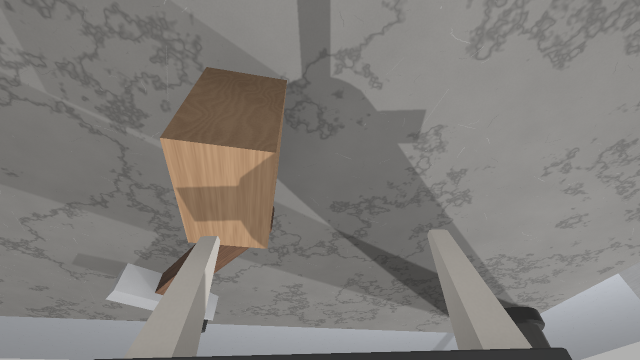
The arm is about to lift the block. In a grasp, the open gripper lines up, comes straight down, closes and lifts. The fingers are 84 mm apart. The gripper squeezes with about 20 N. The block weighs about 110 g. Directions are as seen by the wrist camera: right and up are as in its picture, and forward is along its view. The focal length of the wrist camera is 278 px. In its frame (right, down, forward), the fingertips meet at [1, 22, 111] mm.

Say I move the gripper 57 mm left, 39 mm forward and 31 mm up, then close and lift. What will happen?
It's held firmly, and lifts cleanly.
